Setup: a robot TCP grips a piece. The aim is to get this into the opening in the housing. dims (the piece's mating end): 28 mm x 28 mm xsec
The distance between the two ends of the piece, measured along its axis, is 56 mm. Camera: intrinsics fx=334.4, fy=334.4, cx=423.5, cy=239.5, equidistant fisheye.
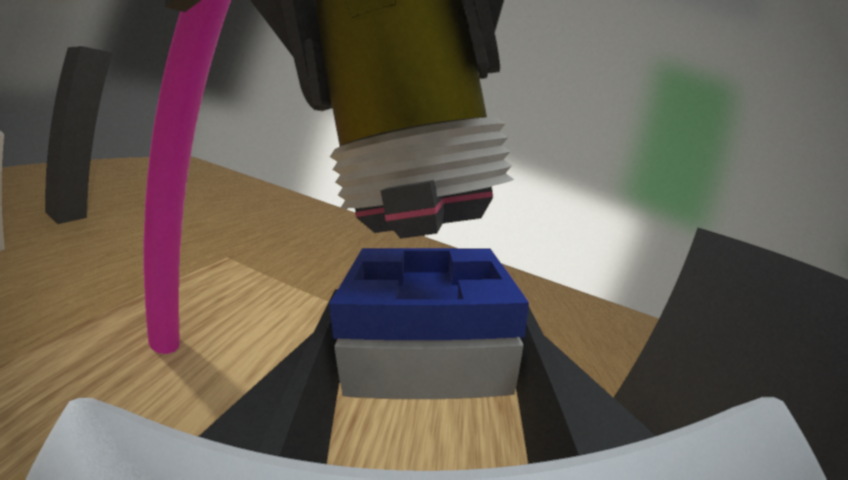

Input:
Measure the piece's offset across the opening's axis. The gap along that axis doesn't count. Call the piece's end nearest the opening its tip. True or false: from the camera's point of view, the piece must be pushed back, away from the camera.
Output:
True
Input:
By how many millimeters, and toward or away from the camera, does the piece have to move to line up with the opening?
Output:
3.1 mm away from the camera.
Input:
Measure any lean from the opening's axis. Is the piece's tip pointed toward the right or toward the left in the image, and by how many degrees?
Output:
Toward the right, 10°
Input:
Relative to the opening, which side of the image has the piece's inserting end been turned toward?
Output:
Right
